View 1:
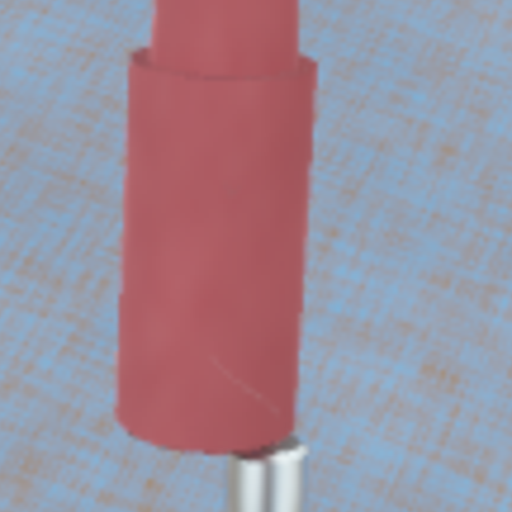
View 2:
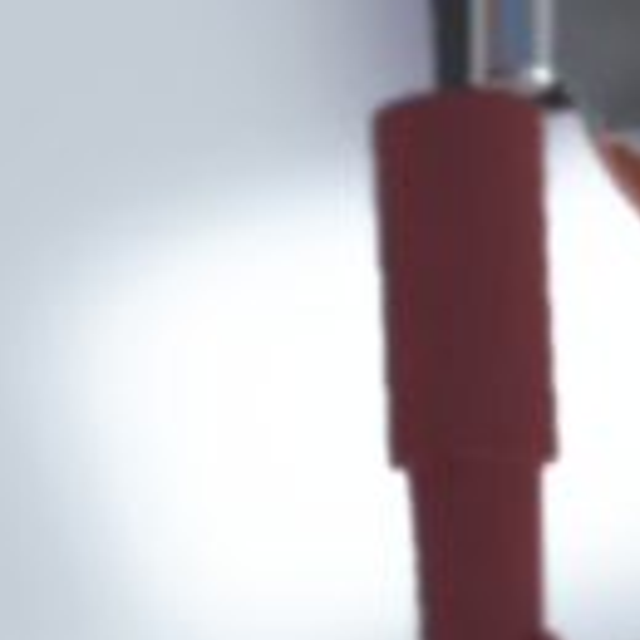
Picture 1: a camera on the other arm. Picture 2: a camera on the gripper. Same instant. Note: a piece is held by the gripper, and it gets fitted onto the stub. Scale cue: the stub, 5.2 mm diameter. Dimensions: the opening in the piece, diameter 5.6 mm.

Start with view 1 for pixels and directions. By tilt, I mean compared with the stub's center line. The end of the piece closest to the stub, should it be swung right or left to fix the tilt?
It should be swung right.
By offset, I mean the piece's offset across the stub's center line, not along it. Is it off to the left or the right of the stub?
left
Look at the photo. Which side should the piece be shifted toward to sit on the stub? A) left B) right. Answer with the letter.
B
